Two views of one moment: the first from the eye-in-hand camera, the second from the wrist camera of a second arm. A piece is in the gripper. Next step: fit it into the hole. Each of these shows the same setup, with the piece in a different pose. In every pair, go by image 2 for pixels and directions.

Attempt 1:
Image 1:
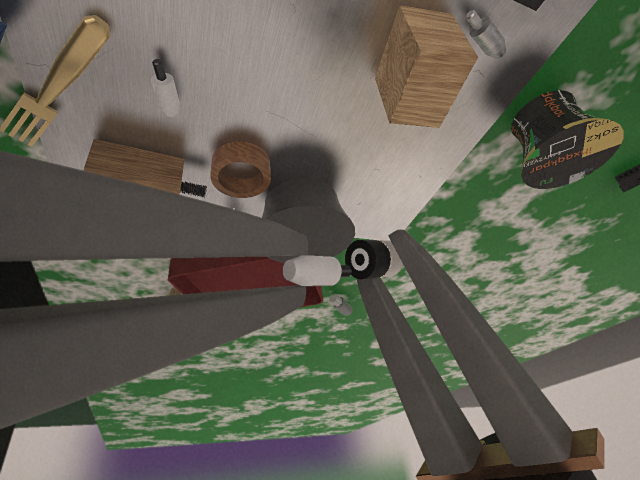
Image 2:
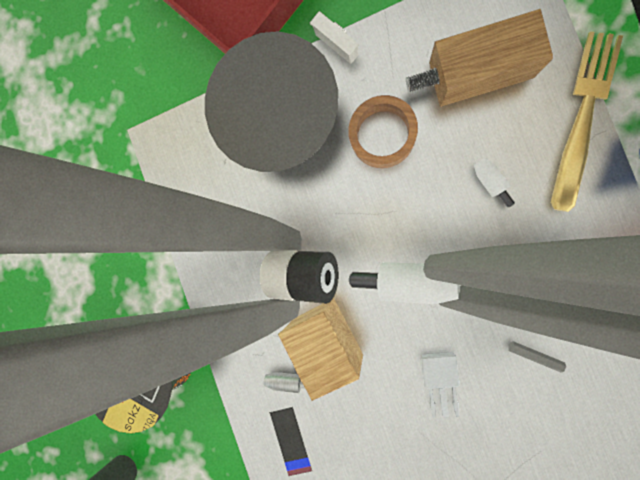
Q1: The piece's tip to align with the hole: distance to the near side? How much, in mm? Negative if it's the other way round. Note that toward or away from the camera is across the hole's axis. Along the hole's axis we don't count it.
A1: -5.5
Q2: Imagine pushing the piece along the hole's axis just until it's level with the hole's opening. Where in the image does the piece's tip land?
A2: (320,277)
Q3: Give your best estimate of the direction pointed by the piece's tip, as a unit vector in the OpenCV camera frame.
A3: [-0.91, -0.01, 0.40]

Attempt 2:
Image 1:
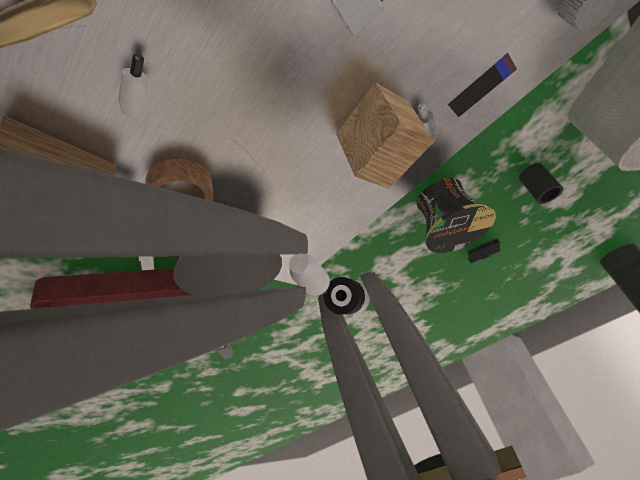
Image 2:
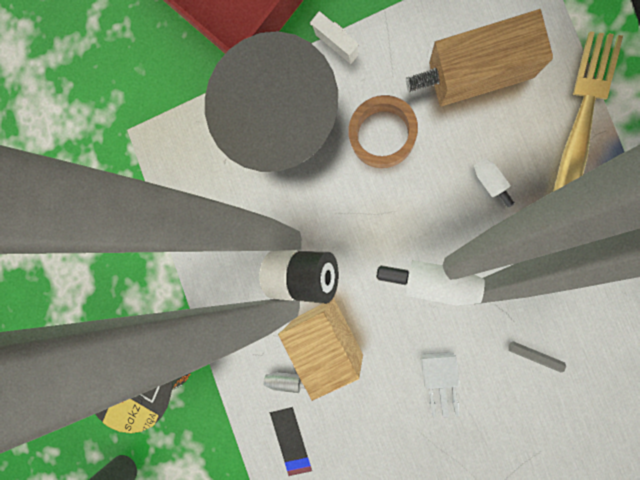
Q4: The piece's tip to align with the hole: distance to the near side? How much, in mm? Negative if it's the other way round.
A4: 3.0
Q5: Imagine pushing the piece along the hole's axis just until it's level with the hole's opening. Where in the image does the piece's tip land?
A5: (331,269)
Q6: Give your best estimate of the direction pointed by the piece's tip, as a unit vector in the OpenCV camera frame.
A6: [-0.95, -0.15, 0.27]

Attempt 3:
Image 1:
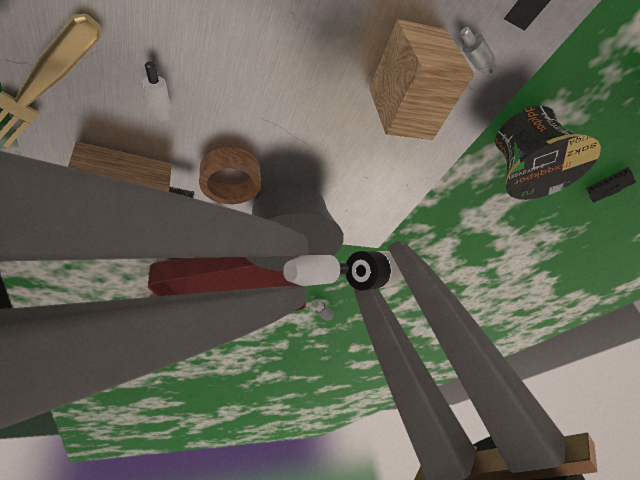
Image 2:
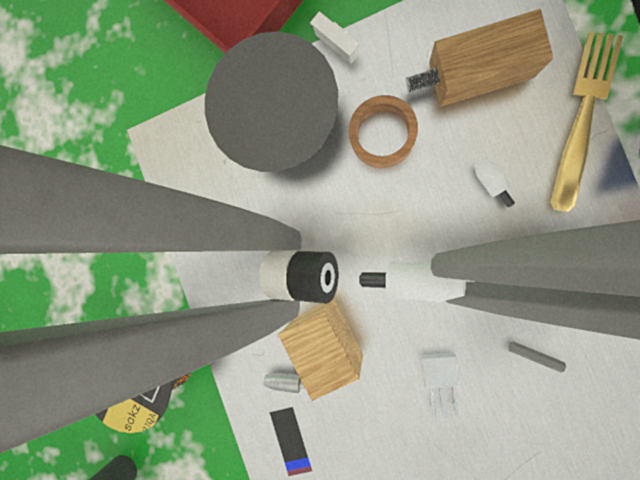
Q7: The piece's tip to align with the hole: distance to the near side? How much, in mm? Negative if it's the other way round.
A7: 1.8
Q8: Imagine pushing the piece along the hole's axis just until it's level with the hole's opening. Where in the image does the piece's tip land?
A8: (330,277)
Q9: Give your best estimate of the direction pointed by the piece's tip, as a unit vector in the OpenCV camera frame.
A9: [-0.89, 0.02, 0.45]

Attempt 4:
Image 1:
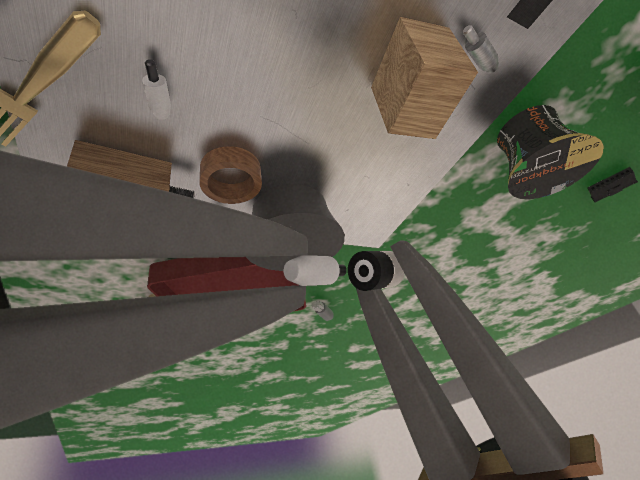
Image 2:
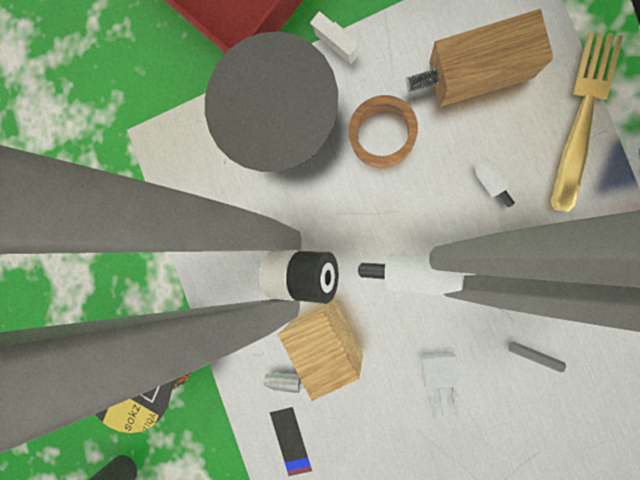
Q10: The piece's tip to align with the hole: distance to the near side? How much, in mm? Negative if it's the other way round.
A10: 2.0
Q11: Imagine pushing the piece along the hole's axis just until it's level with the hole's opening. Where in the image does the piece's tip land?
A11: (330,268)
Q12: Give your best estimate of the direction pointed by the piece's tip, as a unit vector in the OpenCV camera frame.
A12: [-0.90, -0.03, 0.44]

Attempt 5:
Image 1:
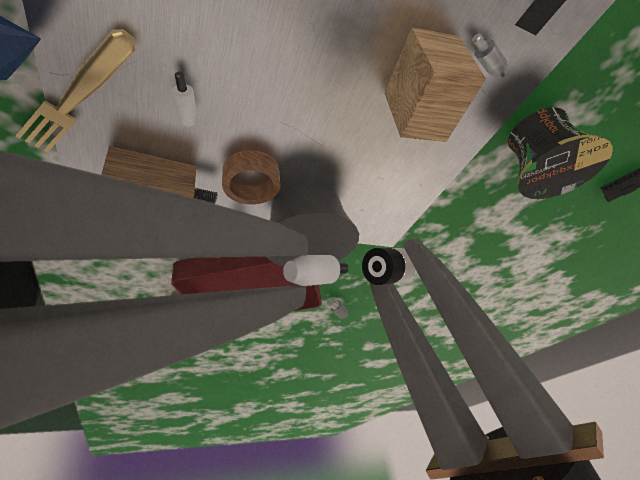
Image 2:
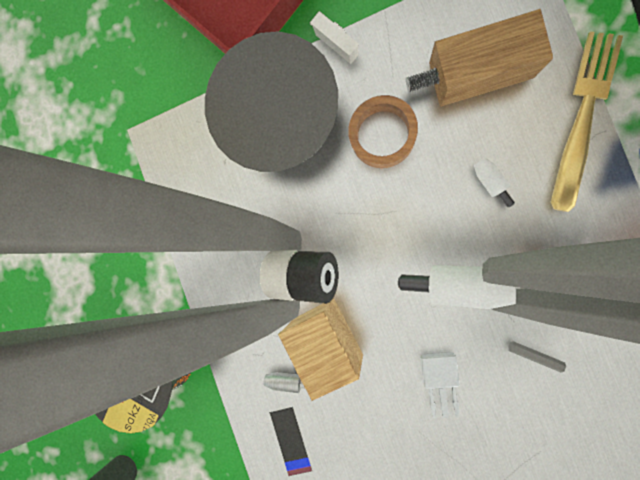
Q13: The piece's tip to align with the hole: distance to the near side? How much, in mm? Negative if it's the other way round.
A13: 0.0
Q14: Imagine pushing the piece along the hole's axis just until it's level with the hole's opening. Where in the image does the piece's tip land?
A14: (327,277)
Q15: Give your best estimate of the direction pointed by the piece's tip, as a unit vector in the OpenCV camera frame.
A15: [-0.88, -0.01, 0.47]

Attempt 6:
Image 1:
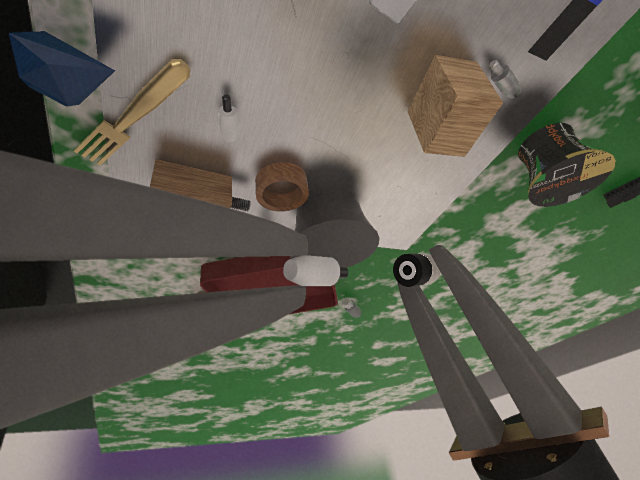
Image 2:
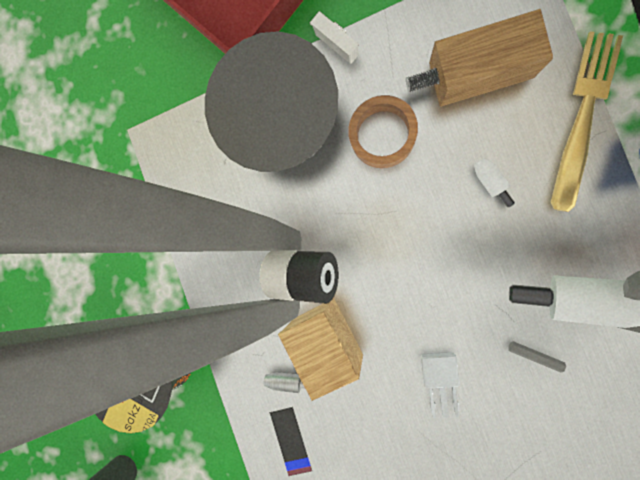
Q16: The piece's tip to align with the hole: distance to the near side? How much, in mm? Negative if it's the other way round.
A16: 0.9
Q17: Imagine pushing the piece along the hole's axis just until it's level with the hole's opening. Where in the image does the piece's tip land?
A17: (328,281)
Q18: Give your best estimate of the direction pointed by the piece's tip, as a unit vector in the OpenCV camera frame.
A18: [-0.91, -0.04, 0.41]
